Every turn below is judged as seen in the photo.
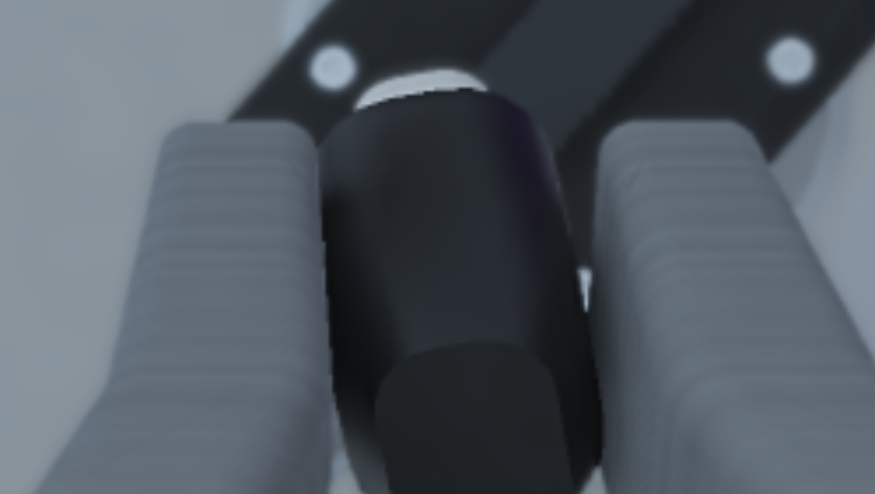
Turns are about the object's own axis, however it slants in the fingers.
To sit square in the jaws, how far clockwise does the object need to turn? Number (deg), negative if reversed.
11.3
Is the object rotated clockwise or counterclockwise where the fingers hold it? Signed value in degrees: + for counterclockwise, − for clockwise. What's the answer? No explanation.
11.3
